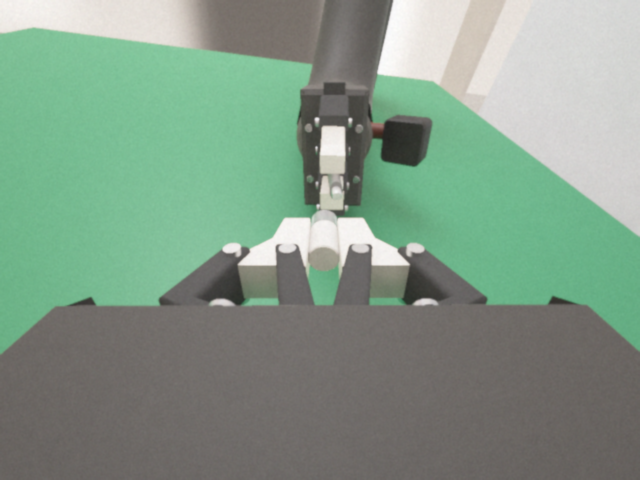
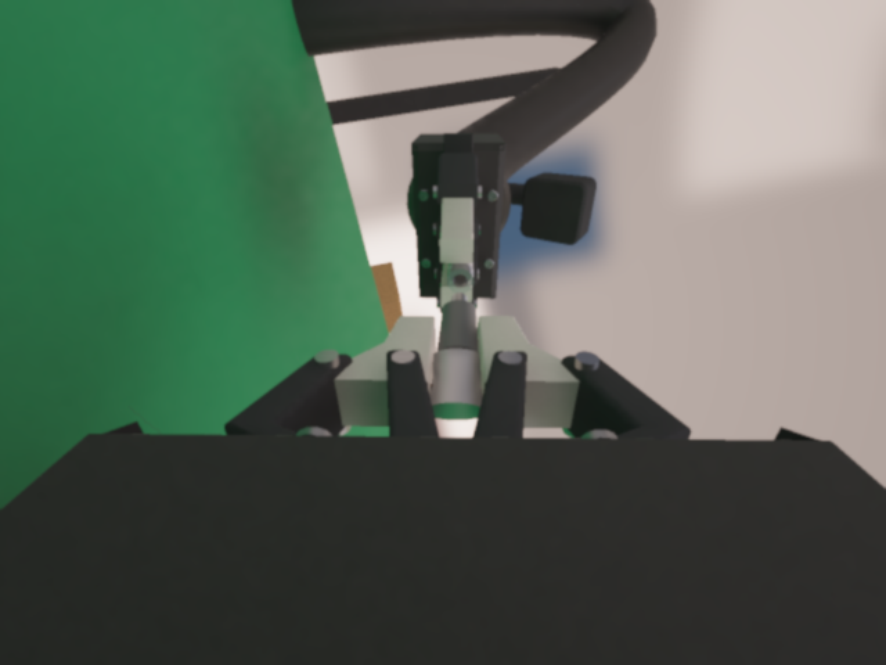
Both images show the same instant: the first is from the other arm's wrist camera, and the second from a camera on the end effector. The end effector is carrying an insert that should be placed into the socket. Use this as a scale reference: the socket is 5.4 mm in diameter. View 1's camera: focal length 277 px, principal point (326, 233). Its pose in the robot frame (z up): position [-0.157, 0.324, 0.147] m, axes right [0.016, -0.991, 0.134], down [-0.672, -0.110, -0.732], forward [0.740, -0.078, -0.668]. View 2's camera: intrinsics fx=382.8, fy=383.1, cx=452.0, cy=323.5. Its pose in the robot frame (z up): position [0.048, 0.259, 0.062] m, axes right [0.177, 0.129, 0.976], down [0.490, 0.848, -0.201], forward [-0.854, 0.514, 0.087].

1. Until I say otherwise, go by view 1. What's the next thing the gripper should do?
Swing the insert's tail end 2 degrees to the right, pivoting on its tip. Shift the insert 5.4 mm to the left. Then slide it straight in.
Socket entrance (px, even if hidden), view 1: (324, 221)
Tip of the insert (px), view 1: (337, 196)
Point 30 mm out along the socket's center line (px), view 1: (325, 191)
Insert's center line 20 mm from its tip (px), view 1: (334, 181)
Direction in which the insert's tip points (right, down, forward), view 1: [0.03, 0.50, -0.86]
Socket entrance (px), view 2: (460, 281)
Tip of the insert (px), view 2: (459, 298)
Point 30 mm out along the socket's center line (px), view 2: (459, 323)
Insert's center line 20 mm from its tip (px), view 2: (458, 336)
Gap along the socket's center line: 24.5 mm
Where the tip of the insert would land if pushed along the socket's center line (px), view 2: (459, 267)
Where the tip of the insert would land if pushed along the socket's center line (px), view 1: (338, 222)
